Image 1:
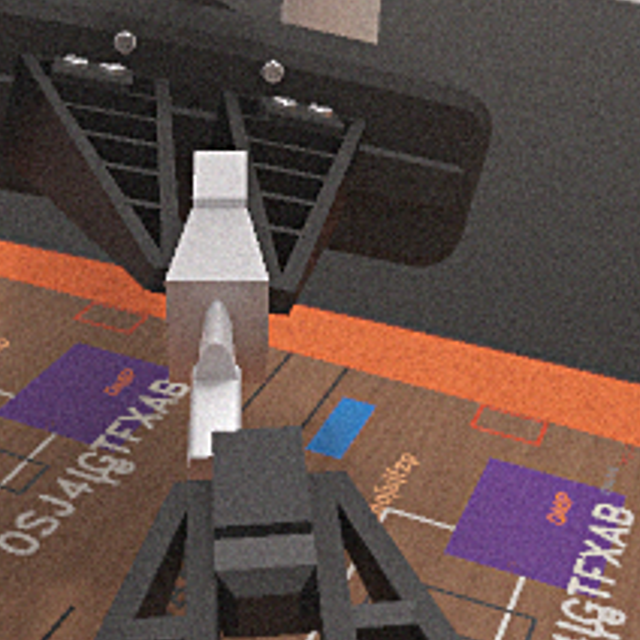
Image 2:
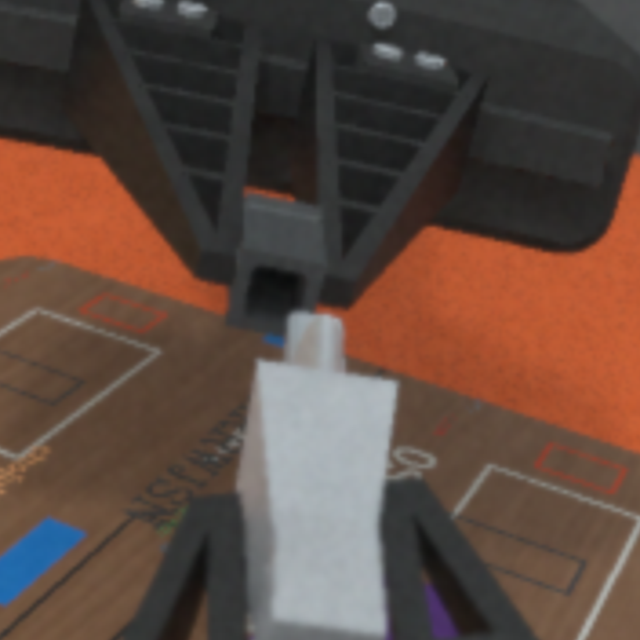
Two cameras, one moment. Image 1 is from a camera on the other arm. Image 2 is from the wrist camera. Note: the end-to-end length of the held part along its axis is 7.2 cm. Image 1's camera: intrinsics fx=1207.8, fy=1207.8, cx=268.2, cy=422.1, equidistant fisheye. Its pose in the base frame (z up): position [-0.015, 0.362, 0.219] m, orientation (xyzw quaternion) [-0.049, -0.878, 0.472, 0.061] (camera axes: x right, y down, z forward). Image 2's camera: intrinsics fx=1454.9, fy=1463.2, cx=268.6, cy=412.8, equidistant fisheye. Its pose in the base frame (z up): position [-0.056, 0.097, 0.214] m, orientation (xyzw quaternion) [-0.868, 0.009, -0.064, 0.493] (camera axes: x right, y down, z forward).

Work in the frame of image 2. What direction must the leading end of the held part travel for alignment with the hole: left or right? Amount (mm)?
4.2 mm left

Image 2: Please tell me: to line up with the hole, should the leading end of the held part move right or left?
left

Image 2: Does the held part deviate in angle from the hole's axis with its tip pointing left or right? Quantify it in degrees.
1 deg right

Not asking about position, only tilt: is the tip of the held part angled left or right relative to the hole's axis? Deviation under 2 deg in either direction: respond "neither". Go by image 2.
neither

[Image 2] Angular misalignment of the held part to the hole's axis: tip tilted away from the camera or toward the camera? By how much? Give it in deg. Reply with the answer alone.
1 deg away

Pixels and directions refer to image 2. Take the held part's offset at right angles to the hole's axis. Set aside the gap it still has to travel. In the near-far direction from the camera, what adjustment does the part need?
Move it nearer the camera.

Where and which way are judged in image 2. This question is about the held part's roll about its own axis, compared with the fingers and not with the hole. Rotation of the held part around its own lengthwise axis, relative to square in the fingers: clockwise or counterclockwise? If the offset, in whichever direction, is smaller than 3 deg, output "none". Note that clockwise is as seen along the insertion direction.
clockwise
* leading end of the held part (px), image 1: (214, 476)
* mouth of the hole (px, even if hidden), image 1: (258, 462)
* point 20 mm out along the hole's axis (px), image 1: (252, 361)
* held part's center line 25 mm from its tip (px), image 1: (217, 352)
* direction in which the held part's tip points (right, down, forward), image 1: [0.02, 0.63, -0.78]
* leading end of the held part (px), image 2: (312, 338)
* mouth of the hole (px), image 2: (275, 295)
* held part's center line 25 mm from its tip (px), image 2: (312, 430)
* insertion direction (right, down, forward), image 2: [0.00, -0.44, 0.90]
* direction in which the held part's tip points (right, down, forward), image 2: [0.03, -0.42, 0.91]
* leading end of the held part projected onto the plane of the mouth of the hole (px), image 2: (312, 331)
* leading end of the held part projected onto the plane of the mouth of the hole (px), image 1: (215, 488)

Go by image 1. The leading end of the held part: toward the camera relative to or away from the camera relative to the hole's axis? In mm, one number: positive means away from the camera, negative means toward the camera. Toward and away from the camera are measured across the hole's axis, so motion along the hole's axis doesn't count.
+3.7
